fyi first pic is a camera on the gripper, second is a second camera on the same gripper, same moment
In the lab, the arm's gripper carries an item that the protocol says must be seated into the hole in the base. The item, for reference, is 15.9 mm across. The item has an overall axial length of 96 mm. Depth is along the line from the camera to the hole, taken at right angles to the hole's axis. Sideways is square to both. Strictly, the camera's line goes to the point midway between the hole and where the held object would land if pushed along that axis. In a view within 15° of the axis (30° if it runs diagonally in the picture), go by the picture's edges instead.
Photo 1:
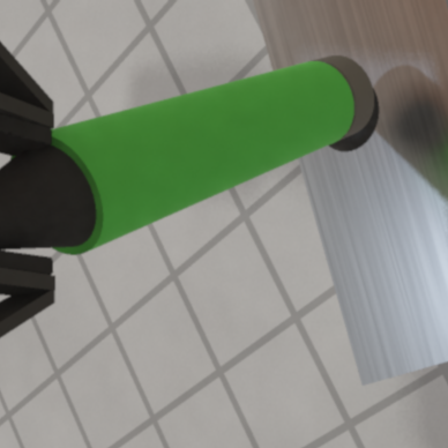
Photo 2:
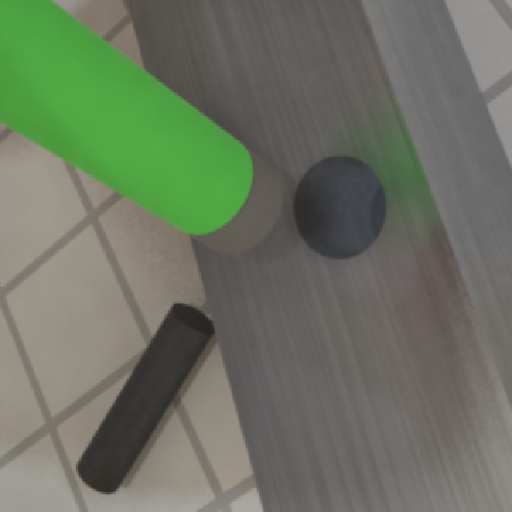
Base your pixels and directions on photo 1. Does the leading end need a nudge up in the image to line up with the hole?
No
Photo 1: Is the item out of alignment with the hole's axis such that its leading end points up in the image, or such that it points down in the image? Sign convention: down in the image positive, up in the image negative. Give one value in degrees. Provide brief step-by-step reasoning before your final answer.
Leading end at (341,95)
50 mm back along its center line: (185,150)
If it were straight, that would be at (158,42)
The difference has a component of 97.6 px down in the image
At about 6.74 px/mm, that's 97.6 / 6.74 = 14.5 mm
Its tail end leans asin(14.5 / 50) = 17° that way, so its leading end points up in the image
Answer: -17
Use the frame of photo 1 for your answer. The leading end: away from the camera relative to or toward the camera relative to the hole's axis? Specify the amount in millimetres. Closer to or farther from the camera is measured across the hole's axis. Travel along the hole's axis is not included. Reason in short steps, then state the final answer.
Photo 1: leading end at (341,95), hole at (346,113)
Photo 2: leading end at (243,208), hole at (338,206)
Let g be the gap along the axis, d the offset away from photo 1's camera, and s the offset downward in photo 1
s ≈ -3.3 mm
In photo 1 it looks 1.7 mm out along the axis: 0.56 g + 0.83 d + 0.01 s = 1.7
In photo 2 it looks 14.8 mm out along the axis: 0.45 g - 0.88 d - 0.14 s = 14.8
Solving: g = 15.5 mm, d = -8.4 mm
Answer: Toward, 8.4 mm
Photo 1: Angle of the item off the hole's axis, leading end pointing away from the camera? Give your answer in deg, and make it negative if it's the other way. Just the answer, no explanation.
8
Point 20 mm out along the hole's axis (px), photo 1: (293,99)
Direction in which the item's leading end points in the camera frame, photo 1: [0.44, -0.41, 0.80]
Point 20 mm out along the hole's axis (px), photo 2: (277,199)
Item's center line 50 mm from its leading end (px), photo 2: (19,57)
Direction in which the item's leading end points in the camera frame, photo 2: [0.55, 0.46, 0.70]
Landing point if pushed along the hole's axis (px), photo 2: (291,212)
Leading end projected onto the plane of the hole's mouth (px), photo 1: (380,106)
